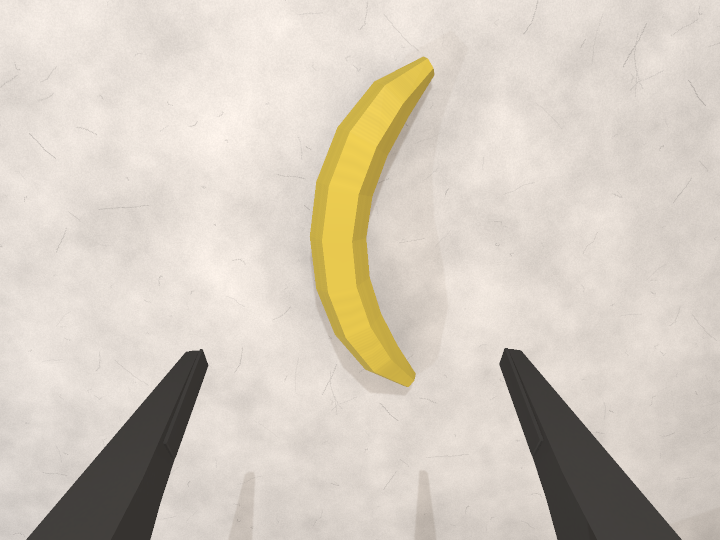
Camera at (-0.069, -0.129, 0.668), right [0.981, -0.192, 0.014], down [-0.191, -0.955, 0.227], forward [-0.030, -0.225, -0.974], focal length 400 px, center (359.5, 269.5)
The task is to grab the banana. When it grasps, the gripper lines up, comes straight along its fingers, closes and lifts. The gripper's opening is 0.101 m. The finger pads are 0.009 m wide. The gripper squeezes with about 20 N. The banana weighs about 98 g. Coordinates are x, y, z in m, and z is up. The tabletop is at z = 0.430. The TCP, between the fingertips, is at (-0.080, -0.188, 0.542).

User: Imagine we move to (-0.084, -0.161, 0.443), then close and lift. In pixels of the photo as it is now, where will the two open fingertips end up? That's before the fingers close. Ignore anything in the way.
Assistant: (248, 238) and (427, 238)

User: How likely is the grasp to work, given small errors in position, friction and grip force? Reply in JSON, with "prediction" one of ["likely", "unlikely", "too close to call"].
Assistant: {"prediction": "likely"}

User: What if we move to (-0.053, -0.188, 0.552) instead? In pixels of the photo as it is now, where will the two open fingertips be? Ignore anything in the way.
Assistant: (277, 355) and (597, 354)

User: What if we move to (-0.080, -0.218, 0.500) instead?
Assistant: (256, 376) and (476, 375)

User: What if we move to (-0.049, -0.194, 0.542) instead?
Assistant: (300, 357) and (594, 356)

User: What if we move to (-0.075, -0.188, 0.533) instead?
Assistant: (228, 343) and (507, 342)

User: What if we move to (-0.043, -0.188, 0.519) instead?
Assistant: (318, 314) and (574, 313)

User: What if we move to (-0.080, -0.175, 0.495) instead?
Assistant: (235, 284) and (461, 284)

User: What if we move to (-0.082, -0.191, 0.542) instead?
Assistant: (203, 366) and (497, 365)

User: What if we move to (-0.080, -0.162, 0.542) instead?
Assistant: (184, 286) and (492, 285)
